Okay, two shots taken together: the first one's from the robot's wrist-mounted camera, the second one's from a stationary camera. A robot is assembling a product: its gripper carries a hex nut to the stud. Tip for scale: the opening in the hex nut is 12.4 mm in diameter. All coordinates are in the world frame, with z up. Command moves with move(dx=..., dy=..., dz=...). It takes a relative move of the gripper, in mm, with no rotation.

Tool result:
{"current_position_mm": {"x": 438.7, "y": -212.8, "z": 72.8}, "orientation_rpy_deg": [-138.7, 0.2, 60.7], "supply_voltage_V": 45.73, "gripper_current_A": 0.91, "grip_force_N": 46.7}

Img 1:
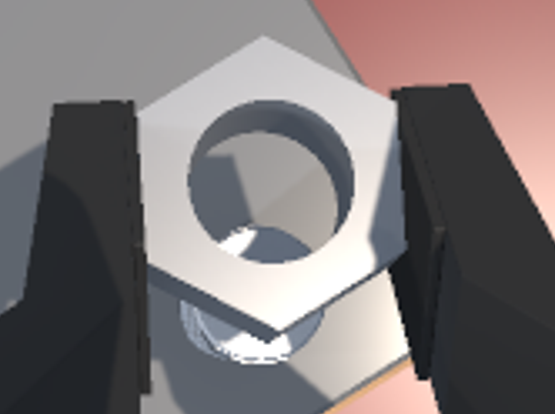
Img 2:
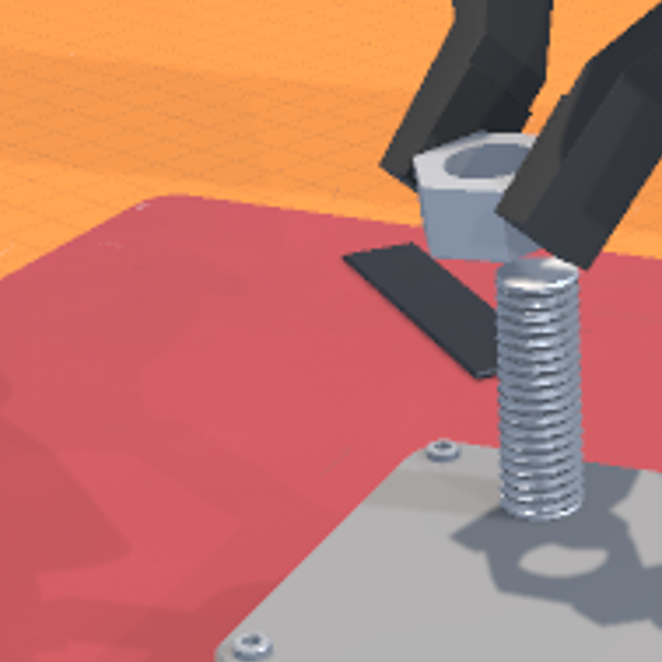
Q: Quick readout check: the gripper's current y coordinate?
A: -212.8
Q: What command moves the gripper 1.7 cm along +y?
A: move(dx=0.0, dy=17.0, dz=0.0)
